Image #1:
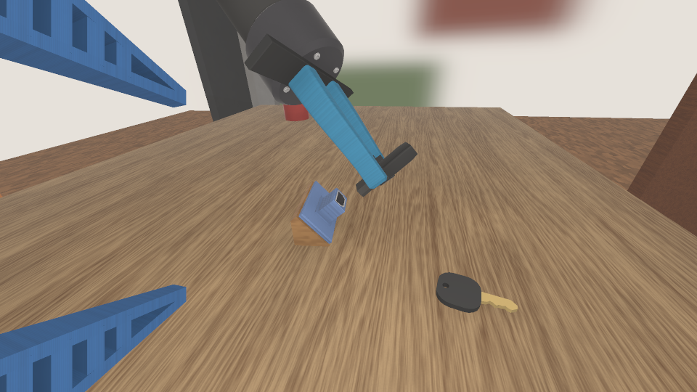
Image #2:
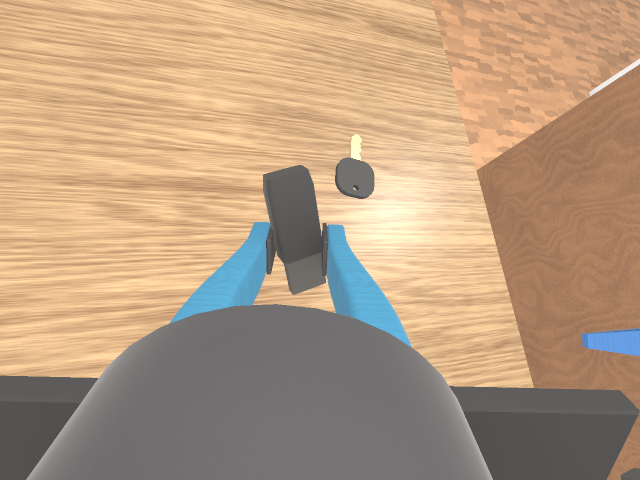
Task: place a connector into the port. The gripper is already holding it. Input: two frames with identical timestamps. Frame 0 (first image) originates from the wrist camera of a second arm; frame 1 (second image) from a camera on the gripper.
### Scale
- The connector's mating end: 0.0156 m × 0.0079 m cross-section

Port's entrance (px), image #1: (340, 199)
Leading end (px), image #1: (359, 191)
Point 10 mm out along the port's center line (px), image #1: (349, 192)
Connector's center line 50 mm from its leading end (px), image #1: (409, 149)
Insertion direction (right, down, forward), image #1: [-0.74, 0.55, 0.39]
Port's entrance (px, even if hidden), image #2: (298, 325)
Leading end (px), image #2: (306, 284)
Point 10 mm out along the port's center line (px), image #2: (299, 306)
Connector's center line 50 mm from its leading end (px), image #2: (286, 175)
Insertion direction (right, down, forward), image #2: [-0.04, 0.92, 0.39]
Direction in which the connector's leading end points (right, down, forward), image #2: [0.14, 0.88, 0.46]
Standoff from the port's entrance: 19 mm
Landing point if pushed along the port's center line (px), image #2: (305, 320)
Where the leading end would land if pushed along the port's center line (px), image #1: (342, 203)

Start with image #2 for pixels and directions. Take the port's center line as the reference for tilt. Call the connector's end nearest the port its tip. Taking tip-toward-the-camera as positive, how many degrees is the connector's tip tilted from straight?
-4.6 degrees

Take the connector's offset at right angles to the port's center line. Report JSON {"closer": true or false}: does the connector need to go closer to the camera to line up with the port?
{"closer": true}

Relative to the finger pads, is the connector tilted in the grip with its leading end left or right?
Right

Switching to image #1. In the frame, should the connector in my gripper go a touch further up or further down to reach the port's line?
up

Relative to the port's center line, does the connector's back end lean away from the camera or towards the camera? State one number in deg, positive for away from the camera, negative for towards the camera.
10.8

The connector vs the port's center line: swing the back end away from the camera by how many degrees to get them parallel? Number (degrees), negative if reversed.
-10.8

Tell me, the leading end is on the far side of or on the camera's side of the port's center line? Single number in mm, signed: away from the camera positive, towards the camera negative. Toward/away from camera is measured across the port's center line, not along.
-3

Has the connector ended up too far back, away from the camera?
No
